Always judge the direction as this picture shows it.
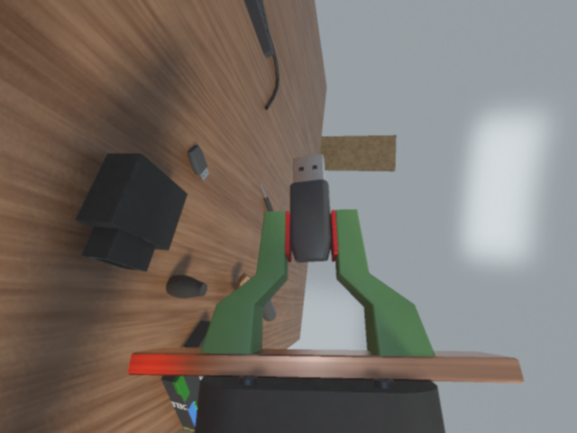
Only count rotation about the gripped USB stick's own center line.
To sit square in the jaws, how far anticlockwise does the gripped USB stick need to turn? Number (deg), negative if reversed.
-9.7
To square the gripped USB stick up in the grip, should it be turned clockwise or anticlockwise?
Clockwise
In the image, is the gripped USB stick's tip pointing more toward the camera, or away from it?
Away
